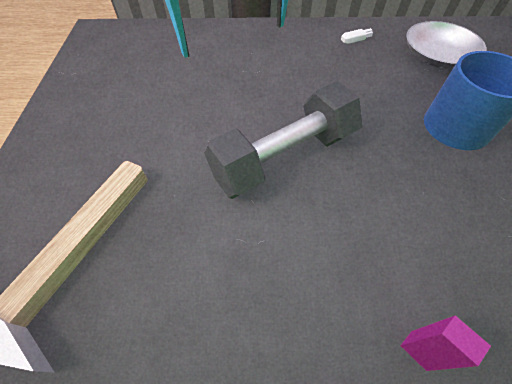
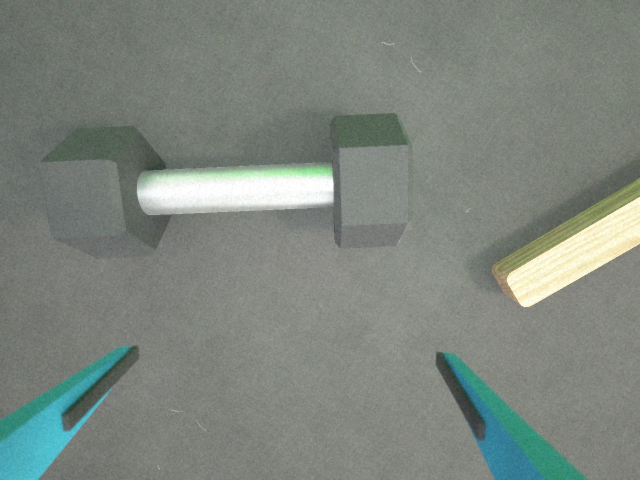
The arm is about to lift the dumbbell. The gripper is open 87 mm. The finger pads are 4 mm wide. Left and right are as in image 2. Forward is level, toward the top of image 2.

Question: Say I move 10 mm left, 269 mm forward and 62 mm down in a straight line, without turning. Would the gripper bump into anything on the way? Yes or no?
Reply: No
